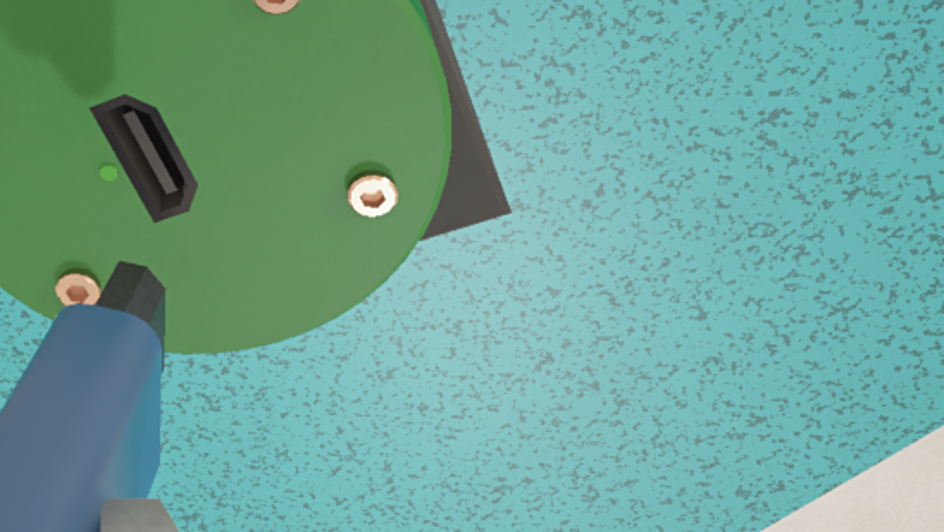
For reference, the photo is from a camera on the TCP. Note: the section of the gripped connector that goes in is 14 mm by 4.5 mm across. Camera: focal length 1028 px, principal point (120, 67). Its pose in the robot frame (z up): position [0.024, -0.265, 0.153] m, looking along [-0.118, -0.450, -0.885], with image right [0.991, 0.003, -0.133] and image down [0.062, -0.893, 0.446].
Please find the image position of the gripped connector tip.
(142, 322)

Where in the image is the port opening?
(149, 156)

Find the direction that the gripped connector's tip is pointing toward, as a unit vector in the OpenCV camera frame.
[0.33, -0.44, 0.83]

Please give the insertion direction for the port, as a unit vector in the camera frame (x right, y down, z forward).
[0.13, -0.45, 0.89]

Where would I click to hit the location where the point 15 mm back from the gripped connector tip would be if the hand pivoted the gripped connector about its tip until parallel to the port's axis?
(122, 445)

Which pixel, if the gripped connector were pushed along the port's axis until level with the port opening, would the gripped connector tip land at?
(165, 191)

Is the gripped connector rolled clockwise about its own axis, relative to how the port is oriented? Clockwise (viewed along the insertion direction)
yes

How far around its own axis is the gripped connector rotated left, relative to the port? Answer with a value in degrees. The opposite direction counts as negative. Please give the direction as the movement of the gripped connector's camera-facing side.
-26.8

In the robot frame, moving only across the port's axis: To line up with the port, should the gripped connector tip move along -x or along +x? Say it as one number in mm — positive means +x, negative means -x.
-1.8

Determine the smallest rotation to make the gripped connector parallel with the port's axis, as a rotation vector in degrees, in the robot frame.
[-1, 12, 0]

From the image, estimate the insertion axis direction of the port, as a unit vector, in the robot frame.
[0.00, 0.00, -1.00]

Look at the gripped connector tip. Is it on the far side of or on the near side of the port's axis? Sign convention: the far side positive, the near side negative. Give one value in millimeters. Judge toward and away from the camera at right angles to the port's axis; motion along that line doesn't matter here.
4.1

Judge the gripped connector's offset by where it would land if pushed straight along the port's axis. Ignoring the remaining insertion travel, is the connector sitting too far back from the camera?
Yes.

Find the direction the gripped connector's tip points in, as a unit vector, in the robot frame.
[0.20, 0.02, -0.98]

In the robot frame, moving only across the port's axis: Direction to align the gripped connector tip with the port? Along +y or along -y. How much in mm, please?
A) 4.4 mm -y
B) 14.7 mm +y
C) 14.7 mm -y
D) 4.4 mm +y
D

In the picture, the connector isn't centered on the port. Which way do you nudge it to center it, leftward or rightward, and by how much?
Leftward, 2.4 mm

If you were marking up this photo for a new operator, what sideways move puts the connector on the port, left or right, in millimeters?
Left, 2.4 mm

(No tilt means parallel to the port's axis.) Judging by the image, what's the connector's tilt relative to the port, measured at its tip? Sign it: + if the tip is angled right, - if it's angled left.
11.3°

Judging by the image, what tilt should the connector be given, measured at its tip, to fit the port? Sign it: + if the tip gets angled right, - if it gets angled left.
-11.3°

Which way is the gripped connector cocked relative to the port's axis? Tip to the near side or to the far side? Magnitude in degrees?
2.9 deg to the near side

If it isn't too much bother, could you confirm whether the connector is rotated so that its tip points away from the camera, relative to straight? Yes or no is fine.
No

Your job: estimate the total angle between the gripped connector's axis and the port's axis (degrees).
11.7
